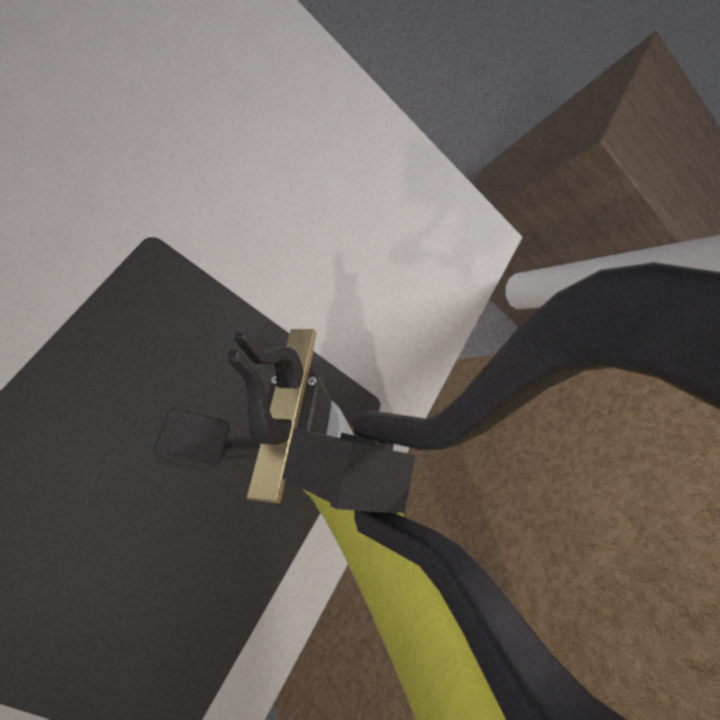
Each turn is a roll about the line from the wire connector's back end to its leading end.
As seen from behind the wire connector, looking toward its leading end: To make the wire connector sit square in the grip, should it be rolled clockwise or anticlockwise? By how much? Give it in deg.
anticlockwise, 16.3°

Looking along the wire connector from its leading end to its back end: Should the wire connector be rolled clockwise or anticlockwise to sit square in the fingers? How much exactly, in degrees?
clockwise, 16.3°

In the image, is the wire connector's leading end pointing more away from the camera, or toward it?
away

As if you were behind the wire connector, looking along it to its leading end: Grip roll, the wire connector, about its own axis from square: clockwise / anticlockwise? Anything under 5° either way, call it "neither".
clockwise

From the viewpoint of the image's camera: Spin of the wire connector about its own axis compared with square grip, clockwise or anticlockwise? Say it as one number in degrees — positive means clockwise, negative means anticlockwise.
16.3
